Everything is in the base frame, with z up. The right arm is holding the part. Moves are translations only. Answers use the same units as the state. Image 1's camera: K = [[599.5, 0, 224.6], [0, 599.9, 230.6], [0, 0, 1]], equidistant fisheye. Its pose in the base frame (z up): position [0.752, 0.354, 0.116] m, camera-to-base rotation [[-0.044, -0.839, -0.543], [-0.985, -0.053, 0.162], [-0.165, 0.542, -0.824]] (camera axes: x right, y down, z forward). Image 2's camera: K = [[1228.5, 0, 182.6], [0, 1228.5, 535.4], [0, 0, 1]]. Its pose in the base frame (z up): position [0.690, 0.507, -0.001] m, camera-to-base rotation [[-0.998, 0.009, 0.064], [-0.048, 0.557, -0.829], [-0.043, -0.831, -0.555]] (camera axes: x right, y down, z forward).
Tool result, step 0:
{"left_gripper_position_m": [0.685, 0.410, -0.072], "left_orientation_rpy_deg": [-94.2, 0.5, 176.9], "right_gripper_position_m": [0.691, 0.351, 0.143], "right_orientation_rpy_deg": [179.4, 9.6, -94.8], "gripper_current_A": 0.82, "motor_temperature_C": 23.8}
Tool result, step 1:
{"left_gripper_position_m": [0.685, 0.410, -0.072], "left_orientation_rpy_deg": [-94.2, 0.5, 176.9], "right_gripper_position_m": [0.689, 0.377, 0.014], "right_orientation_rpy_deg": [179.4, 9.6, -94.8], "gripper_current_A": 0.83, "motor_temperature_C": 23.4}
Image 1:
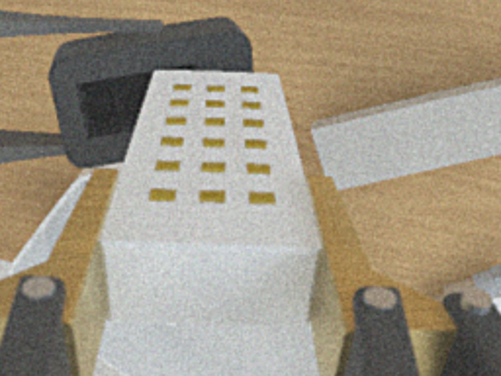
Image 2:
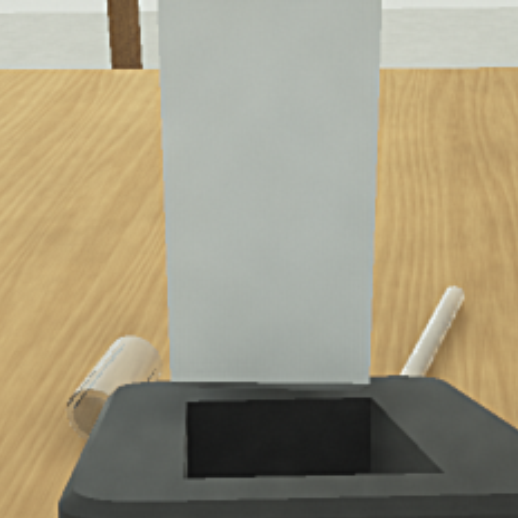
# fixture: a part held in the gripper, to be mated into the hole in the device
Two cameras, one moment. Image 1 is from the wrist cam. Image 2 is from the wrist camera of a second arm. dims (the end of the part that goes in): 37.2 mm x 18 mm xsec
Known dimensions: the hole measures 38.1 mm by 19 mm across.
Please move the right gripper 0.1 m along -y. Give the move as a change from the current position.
[0.000, -0.100, 0.000]
